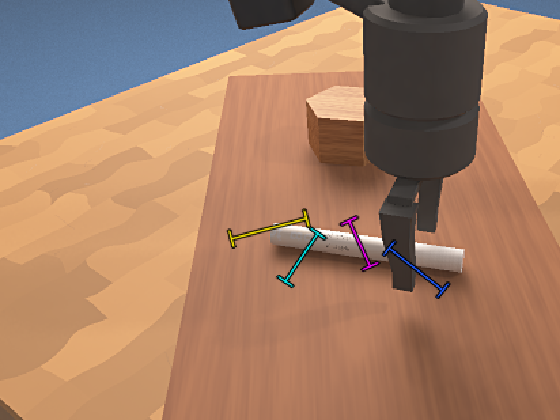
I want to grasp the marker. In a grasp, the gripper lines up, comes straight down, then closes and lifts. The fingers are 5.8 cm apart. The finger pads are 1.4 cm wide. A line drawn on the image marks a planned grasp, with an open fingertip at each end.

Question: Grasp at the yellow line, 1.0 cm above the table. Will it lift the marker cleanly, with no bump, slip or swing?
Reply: No
